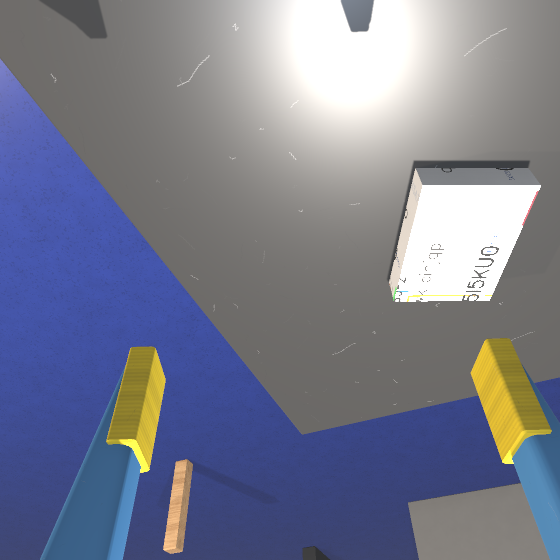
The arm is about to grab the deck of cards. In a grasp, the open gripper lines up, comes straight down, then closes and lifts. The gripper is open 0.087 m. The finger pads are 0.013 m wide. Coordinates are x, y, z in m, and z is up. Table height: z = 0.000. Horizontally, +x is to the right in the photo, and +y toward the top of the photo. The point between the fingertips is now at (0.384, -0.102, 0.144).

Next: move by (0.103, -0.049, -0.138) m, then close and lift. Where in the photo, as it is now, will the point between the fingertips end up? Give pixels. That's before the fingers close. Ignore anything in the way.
(481, 207)

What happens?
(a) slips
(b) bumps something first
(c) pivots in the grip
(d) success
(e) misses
d
